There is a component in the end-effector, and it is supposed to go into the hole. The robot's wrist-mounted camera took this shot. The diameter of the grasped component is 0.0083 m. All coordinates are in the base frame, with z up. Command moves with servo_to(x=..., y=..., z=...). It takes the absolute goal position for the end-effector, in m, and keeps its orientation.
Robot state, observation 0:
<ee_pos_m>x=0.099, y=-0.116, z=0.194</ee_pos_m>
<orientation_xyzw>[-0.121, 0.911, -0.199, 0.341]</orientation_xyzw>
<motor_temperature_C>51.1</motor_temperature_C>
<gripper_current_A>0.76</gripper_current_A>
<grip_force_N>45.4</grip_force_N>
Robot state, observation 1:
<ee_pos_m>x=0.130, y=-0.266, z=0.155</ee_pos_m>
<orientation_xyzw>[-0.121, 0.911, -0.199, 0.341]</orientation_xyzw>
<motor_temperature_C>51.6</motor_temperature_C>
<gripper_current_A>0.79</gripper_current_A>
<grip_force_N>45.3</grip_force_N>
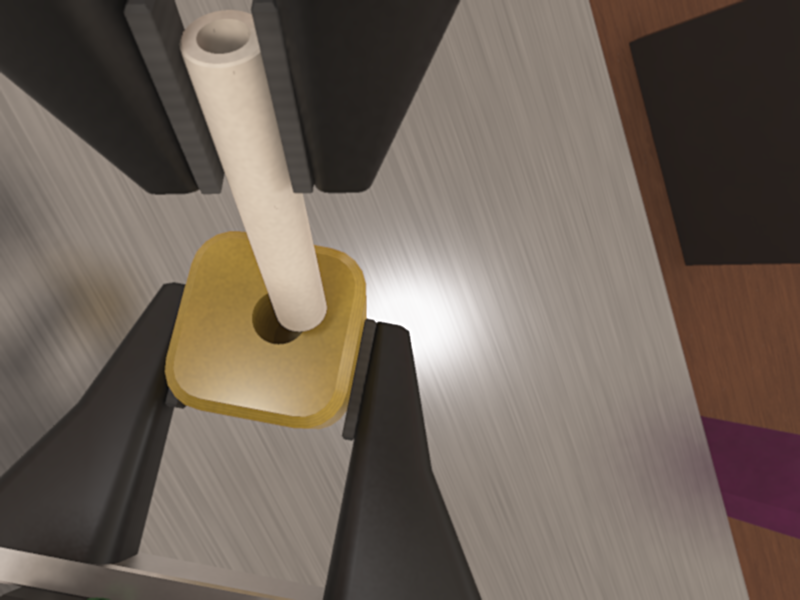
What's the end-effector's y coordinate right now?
-0.266
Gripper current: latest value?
0.79 A
